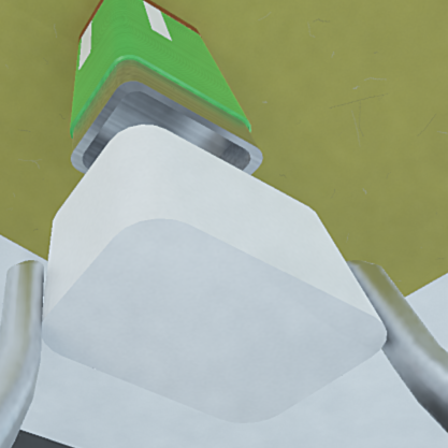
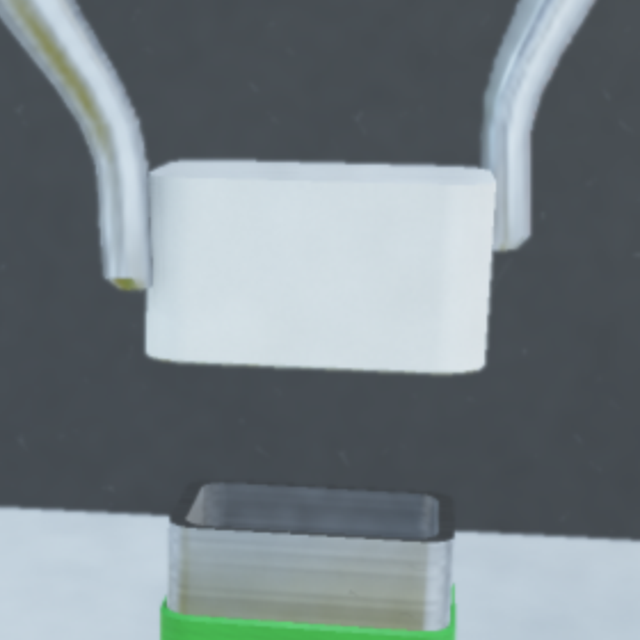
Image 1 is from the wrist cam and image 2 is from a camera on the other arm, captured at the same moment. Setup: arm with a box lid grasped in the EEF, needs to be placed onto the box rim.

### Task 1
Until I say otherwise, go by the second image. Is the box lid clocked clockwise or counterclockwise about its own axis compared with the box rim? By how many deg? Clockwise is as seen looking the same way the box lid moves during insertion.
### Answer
0°

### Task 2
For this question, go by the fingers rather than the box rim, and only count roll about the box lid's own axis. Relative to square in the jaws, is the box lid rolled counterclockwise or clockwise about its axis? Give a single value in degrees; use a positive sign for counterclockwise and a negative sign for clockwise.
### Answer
-29

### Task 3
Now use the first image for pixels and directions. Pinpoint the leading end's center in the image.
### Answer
(182, 228)

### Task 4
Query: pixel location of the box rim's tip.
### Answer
(165, 159)

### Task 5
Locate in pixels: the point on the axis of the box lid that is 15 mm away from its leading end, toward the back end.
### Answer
(194, 281)

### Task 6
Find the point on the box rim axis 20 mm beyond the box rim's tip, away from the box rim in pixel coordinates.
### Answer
(175, 207)

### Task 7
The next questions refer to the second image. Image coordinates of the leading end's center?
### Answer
(317, 346)

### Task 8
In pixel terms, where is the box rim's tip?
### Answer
(314, 509)

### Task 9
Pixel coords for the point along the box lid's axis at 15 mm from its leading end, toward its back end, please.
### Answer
(321, 250)

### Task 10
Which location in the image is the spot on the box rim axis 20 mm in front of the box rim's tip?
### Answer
(319, 386)

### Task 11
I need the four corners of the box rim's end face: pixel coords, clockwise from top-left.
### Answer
(191, 478), (453, 492), (455, 544), (164, 526)

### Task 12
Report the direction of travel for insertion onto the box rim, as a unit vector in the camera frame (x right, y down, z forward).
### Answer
[-0.02, 0.97, 0.25]

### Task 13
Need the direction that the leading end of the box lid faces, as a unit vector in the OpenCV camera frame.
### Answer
[-0.01, 0.97, 0.25]

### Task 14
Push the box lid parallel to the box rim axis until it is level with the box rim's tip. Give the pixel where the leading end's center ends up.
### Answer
(310, 508)

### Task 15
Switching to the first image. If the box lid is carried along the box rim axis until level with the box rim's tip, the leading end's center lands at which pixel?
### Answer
(167, 160)
